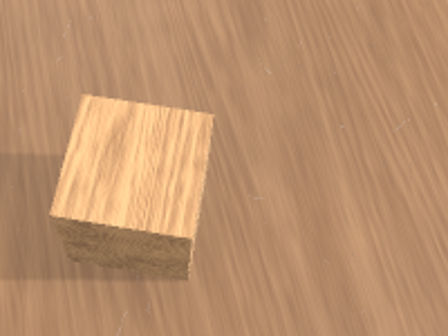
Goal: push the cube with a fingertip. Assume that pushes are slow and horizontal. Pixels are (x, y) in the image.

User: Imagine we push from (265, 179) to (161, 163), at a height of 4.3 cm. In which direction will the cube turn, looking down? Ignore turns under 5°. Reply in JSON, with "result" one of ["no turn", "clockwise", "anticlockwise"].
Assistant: {"result": "anticlockwise"}
